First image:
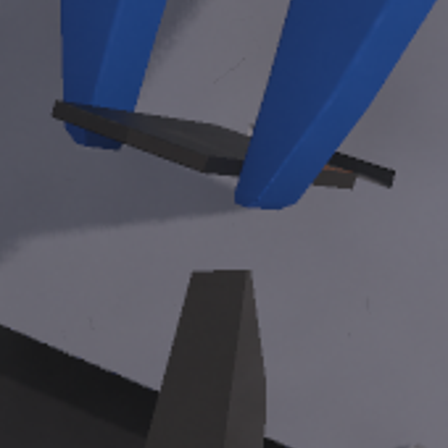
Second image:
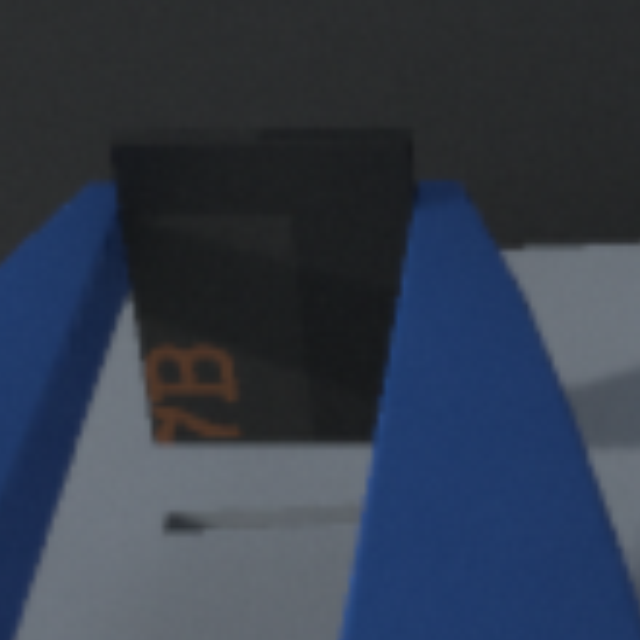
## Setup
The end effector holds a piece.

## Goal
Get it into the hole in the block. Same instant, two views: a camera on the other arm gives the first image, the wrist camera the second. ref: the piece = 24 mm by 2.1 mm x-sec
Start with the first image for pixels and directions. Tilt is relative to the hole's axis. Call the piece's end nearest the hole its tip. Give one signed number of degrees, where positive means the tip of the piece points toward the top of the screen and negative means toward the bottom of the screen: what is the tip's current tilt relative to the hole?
-5
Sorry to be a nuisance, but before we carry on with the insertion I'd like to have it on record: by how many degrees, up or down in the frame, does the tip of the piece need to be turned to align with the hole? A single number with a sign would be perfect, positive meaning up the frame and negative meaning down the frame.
+5°
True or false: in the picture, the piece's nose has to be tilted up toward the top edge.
True
